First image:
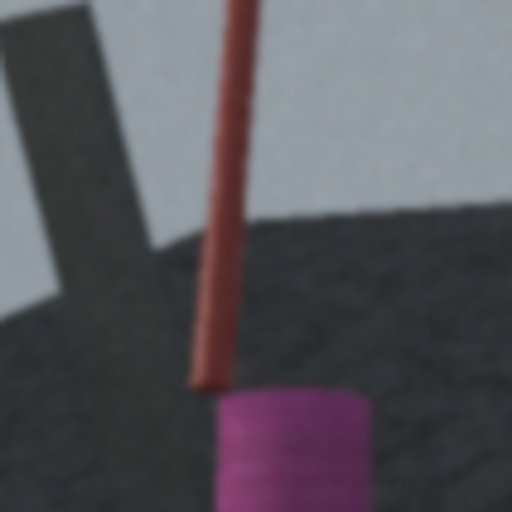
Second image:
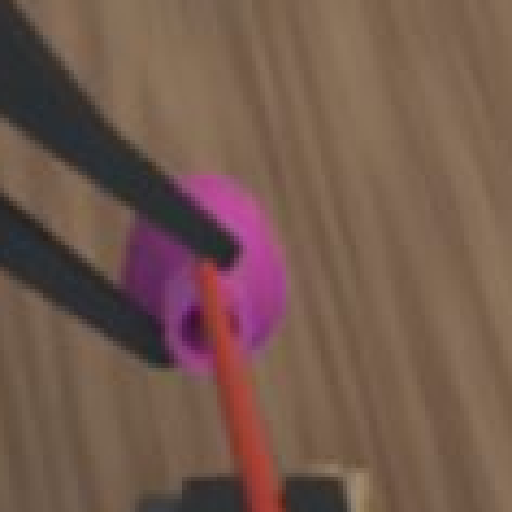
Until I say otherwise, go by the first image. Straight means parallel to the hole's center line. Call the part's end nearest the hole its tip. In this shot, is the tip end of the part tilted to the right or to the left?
It's tilted to the left.

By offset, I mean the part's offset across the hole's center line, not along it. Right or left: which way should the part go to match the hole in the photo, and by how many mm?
Right, 9.2 mm

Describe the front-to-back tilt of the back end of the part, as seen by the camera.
Leaning away from the camera

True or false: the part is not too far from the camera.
True

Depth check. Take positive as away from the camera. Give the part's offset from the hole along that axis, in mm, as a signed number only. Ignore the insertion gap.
-6.3
